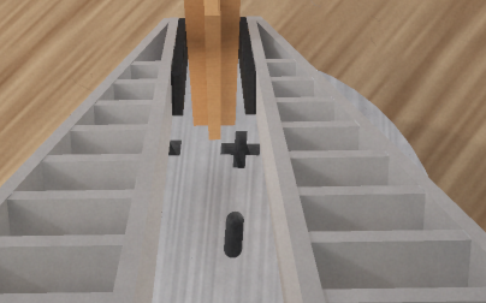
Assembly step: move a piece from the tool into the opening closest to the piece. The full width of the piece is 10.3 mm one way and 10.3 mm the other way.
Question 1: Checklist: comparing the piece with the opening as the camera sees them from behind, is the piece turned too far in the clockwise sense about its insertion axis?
No
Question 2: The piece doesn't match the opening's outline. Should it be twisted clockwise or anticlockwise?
clockwise
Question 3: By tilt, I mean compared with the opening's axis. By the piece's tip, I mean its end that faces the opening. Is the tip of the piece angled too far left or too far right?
Too far left
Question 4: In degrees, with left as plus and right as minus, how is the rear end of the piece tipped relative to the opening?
-8°
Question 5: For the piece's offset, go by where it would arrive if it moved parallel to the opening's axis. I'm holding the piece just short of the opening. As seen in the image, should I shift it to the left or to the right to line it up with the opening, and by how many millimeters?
To the right, 3.7 mm
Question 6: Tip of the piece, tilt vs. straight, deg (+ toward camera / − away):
-4°
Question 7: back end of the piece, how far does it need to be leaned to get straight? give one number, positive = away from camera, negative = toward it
+4°
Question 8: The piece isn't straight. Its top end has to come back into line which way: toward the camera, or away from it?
away
